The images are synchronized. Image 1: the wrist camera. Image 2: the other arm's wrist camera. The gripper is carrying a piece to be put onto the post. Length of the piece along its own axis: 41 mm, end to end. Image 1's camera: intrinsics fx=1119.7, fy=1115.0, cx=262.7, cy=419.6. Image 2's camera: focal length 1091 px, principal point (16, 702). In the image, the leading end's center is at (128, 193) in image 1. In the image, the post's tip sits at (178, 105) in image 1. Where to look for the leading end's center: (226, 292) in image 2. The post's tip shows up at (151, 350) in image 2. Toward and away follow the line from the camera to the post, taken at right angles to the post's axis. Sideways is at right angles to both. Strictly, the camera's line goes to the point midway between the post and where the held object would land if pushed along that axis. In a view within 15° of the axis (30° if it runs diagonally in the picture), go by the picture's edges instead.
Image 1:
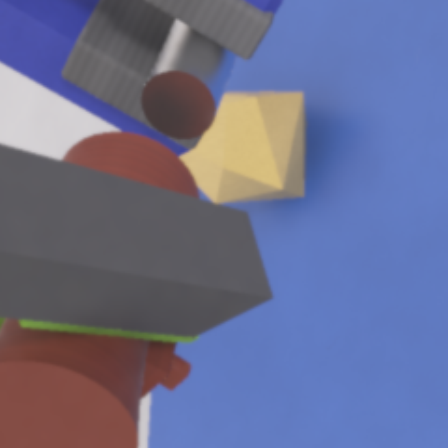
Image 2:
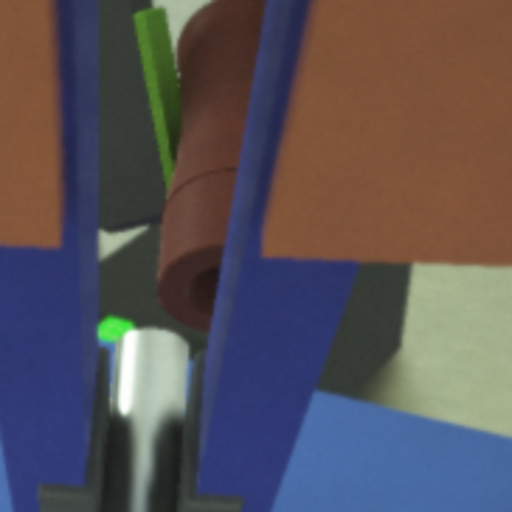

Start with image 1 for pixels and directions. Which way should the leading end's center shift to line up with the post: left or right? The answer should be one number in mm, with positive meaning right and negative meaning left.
+1
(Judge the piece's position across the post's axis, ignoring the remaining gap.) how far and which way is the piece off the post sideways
1 mm left
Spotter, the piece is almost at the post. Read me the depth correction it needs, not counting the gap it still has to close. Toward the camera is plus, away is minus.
+9 mm
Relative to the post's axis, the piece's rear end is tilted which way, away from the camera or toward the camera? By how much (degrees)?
away, 0.5°
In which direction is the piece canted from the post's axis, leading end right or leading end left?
left
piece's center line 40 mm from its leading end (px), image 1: (49, 420)
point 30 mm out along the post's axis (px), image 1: (120, 245)
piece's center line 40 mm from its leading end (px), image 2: (242, 57)
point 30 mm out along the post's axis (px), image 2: (167, 160)
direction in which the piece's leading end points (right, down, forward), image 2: [-0.11, 0.95, -0.29]
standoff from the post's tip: 9 mm
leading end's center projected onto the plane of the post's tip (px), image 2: (222, 351)
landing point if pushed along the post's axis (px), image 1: (144, 155)
